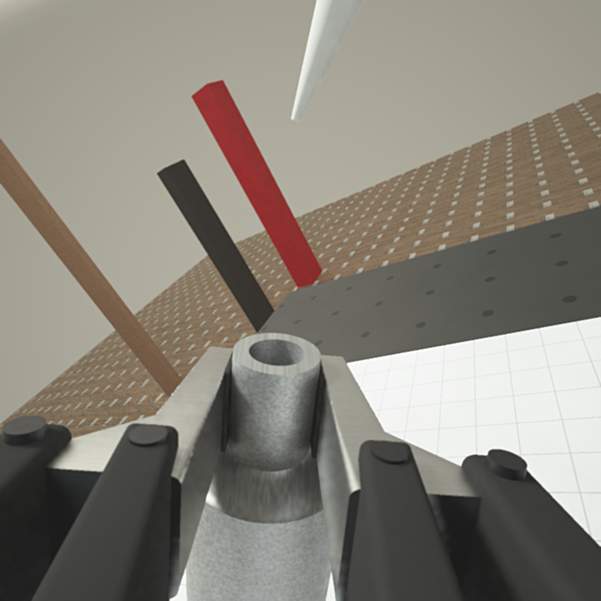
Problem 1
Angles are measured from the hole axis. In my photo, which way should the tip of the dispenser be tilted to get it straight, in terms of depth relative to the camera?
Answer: Toward the camera
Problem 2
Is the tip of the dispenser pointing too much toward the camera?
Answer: No
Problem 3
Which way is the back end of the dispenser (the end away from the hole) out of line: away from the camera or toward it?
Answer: Toward it
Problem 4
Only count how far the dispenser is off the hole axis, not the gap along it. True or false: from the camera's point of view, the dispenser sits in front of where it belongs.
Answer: False
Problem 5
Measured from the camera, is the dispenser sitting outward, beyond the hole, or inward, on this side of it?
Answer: Outward
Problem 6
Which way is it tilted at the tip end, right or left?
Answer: left
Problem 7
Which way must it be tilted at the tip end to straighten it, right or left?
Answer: right
